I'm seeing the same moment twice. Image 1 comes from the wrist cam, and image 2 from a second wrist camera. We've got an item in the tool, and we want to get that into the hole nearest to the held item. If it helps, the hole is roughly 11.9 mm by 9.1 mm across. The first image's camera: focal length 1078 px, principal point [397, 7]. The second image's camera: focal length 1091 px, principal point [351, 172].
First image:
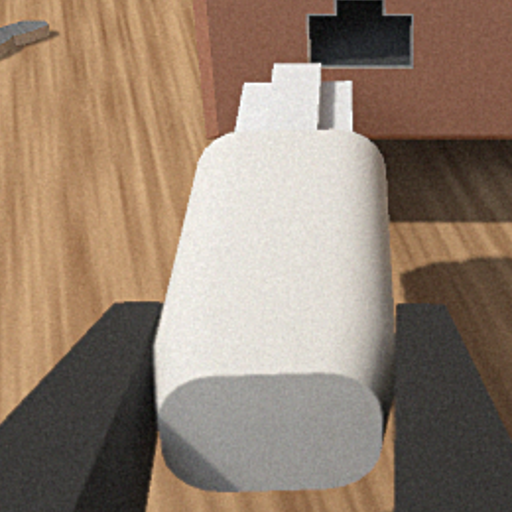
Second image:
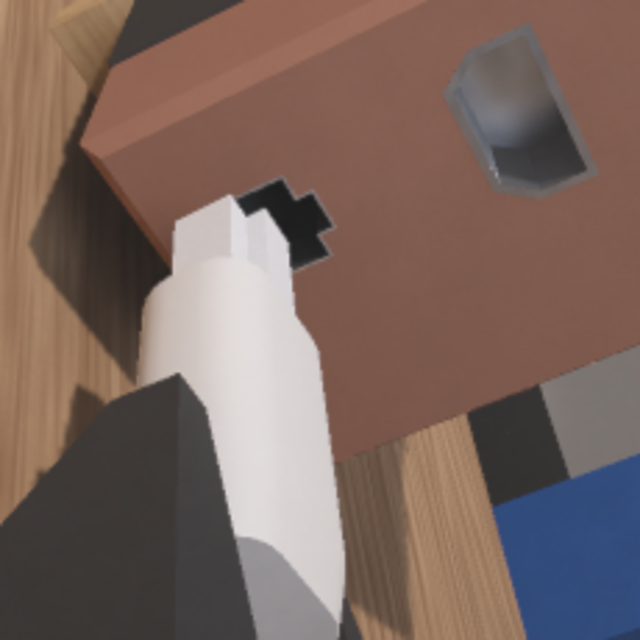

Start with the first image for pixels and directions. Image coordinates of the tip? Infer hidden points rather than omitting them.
[299, 107]

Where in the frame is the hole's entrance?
[360, 41]

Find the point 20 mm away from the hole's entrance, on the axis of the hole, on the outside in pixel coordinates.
[355, 141]

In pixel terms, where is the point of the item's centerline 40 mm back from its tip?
[277, 366]

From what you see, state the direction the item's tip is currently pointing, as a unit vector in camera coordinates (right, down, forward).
[-0.04, -0.40, 0.91]

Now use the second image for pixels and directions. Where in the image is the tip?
[230, 247]

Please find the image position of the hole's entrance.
[280, 228]

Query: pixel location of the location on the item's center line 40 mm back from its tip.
[238, 541]

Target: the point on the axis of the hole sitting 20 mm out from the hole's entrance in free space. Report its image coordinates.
[273, 335]

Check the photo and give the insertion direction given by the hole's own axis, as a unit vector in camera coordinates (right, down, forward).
[-0.02, -0.50, 0.87]

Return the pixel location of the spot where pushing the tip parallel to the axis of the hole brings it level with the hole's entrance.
[238, 194]

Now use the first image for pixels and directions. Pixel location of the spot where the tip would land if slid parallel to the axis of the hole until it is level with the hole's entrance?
[306, 56]

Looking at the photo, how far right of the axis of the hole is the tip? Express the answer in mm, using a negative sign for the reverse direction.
-6

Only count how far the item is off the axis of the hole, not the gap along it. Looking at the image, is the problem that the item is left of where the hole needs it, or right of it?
It's left of it.

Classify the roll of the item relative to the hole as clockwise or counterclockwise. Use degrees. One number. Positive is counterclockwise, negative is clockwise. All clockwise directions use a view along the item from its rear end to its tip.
0

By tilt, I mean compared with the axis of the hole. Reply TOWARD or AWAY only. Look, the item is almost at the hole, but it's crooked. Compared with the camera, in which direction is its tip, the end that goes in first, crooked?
AWAY

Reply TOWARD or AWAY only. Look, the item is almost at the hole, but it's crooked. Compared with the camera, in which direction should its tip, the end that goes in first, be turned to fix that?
TOWARD

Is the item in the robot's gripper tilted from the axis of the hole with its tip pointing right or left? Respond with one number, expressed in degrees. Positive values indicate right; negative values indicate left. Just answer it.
-2

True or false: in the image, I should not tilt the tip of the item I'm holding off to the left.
True

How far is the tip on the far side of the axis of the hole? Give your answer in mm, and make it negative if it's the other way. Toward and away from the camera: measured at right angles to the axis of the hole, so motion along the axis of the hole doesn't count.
3

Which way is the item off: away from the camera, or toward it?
away

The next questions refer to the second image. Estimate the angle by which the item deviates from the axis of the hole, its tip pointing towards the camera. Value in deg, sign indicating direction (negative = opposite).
-1
